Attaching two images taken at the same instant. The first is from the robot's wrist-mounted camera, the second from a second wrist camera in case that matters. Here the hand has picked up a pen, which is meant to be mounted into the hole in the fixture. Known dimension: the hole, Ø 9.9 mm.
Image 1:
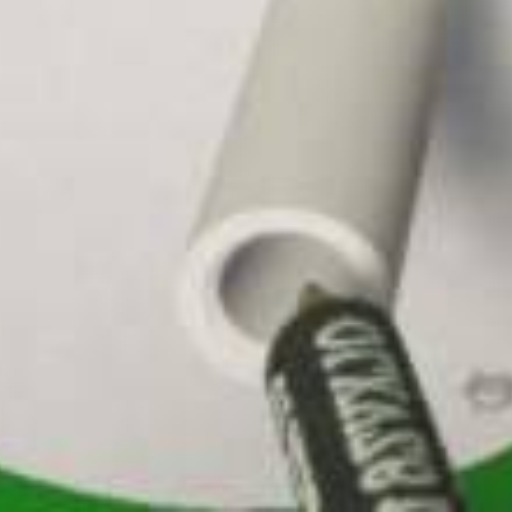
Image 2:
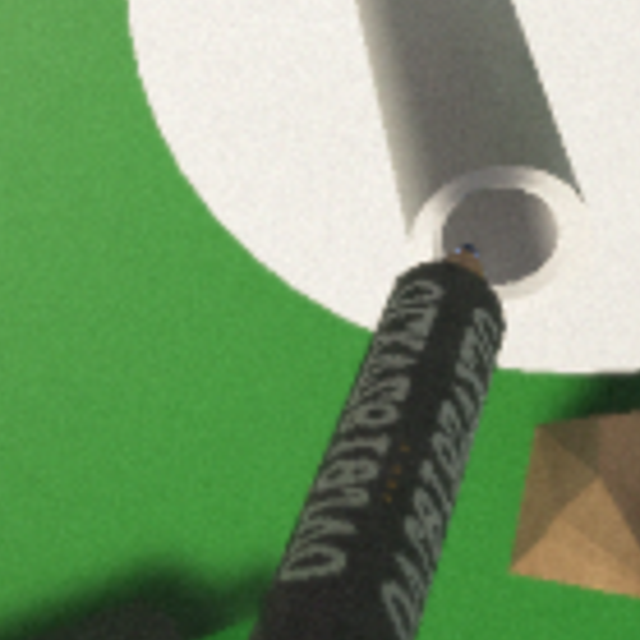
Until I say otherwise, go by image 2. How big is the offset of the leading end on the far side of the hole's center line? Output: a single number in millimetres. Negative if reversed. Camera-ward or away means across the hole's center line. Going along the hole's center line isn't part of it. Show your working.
Image 2: leading end at (469, 249), hole at (502, 243)
Image 1: leading end at (310, 289), hole at (285, 300)
Let g be the gap along the axis, d the offset away from image 2's camera, and s the offset to the right in image 2
s ≈ -2.7 mm
In image 2 it looks -0.2 mm out along the axis: 0.63 g + 0.78 d + 0.01 s = -0.2
In image 1 it looks 1.4 mm across the axis (right is positive): -1.0 d + 0.03 s = 1.4
Solving: g = 1.6 mm, d = -1.5 mm
Answer: -1.5
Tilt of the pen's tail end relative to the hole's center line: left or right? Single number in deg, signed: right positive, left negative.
-16
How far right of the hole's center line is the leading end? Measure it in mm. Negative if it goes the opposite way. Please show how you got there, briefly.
Leading end at (469, 249), hole at (502, 243)
Gap along the axis ≈ 1.7 mm
Pushed straight in, it lands at (466, 236)
Its miss has a component of 32.6 px left
Scale that way ≈ 12.04 px/mm
Offset = 32.6 / 12.04 = 2.7 mm
Answer: -2.7
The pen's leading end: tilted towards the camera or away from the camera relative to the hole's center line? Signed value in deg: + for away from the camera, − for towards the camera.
+15
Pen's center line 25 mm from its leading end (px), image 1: (370, 473)
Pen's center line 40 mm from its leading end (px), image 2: (369, 536)
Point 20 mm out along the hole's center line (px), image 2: (551, 416)
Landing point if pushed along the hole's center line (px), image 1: (314, 273)
